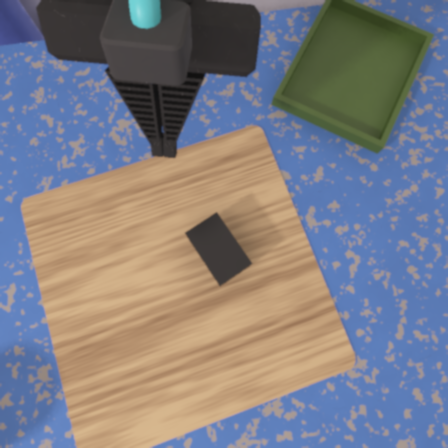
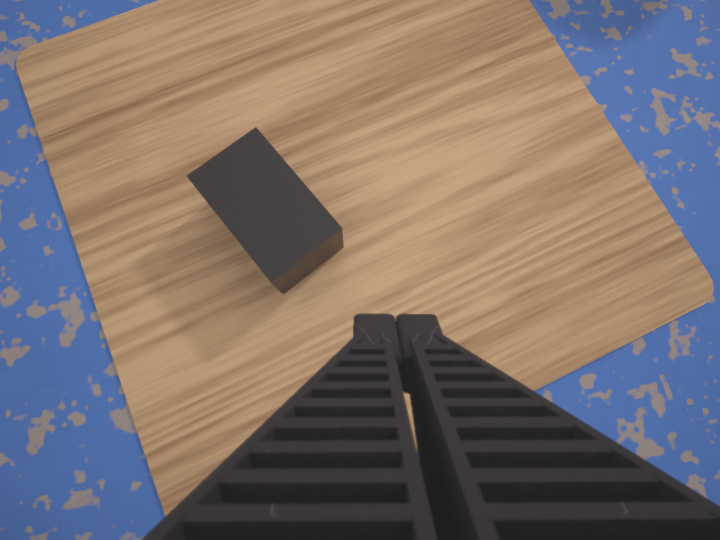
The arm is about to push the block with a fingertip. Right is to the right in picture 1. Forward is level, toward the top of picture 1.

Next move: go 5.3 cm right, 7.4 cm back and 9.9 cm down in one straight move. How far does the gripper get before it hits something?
About 9.9 cm
